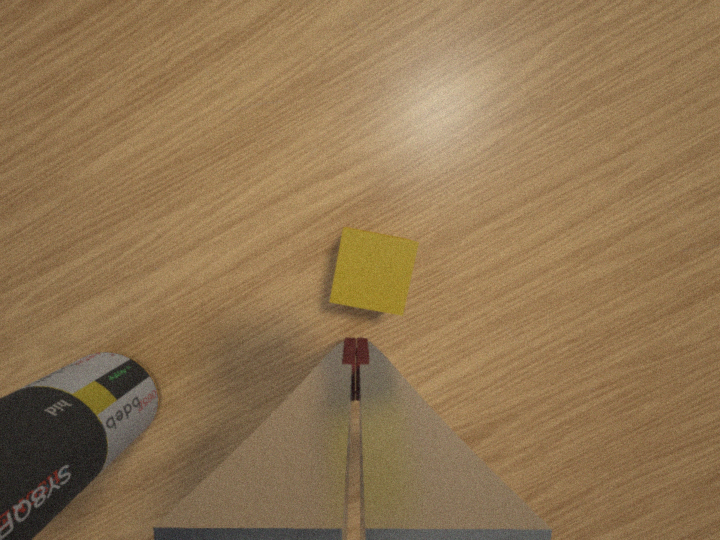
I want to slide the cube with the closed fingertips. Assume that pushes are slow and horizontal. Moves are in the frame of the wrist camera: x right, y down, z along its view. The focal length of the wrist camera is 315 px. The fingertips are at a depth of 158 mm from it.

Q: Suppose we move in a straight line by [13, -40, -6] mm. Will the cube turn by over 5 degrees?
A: Yes.
